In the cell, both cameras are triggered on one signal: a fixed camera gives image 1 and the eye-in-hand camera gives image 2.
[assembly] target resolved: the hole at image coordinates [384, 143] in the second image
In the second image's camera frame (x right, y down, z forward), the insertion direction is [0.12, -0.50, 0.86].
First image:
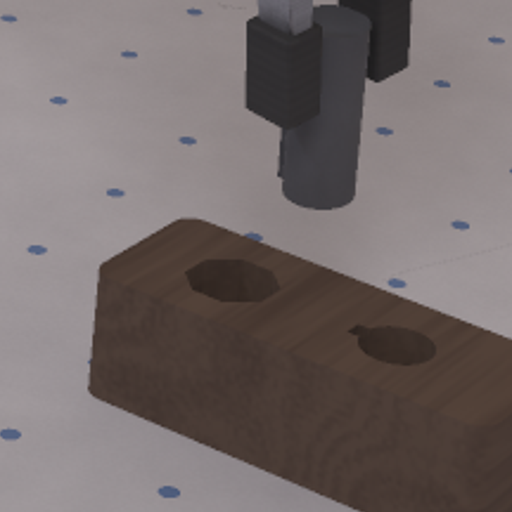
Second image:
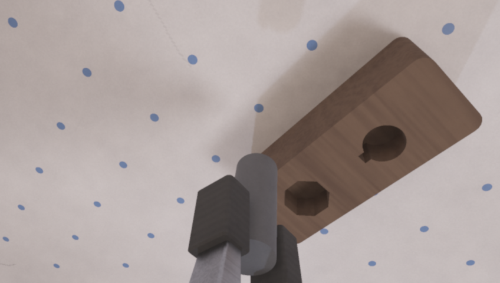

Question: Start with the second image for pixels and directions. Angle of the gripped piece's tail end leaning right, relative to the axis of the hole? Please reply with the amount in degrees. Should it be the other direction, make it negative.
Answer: 2.3
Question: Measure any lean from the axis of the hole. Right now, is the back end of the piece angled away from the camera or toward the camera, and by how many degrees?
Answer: Away from the camera, 3.3 degrees
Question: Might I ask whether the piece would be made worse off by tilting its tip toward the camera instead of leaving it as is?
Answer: Yes
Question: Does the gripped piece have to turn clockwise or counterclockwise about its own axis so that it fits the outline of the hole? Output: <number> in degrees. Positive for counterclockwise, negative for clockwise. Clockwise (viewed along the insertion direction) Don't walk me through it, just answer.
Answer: 11.9
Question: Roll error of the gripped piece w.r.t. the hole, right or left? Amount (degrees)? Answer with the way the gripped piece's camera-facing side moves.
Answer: 11.9 degrees right
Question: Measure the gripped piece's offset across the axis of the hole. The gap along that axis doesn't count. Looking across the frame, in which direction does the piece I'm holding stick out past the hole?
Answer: To the left.
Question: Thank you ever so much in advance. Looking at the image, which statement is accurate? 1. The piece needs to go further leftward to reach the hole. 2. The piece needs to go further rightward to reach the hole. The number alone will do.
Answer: 2
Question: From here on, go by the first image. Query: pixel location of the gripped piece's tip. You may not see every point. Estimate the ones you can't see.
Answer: [318, 191]
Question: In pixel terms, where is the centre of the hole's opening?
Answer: [396, 345]
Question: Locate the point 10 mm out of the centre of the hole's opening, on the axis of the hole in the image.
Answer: [404, 294]
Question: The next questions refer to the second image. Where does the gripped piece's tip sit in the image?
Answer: [256, 169]
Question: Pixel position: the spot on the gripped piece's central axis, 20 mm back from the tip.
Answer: [252, 214]
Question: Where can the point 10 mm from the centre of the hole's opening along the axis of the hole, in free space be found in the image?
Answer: [391, 160]
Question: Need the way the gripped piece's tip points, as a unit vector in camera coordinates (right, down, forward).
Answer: [0.07, -0.54, 0.84]
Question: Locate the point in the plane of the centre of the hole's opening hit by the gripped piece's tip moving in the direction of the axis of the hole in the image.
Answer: [259, 154]
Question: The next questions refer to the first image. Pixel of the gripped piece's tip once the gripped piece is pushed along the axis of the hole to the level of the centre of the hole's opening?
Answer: [312, 236]
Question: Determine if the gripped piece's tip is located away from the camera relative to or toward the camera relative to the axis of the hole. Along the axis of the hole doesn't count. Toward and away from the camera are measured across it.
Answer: away
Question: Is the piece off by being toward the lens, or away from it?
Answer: Away from the lens, 37.0 mm.
